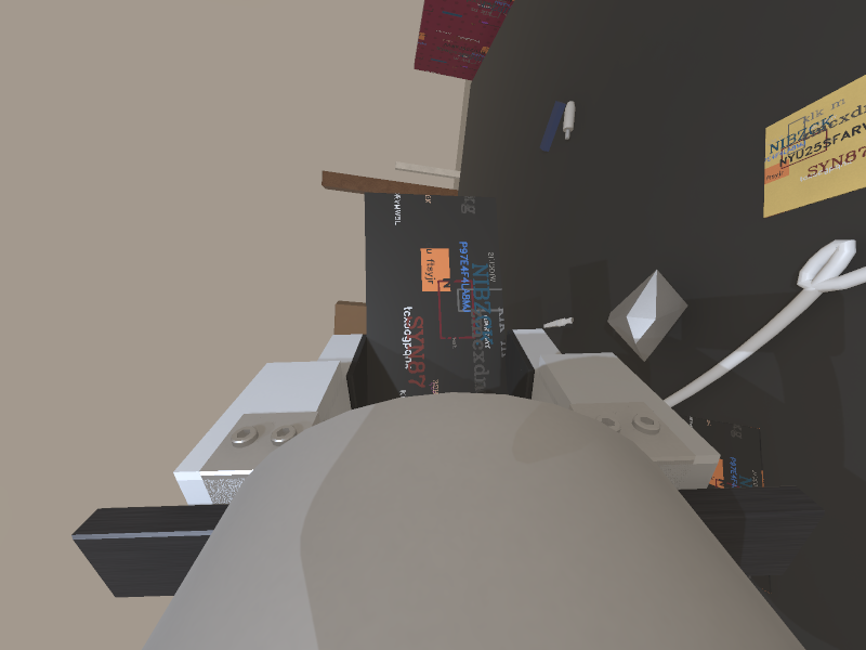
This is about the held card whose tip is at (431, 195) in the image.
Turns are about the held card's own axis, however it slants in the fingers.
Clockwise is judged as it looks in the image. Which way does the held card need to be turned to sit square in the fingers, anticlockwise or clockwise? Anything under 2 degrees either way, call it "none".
Anticlockwise
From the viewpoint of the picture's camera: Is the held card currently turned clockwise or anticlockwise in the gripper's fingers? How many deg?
8 degrees clockwise
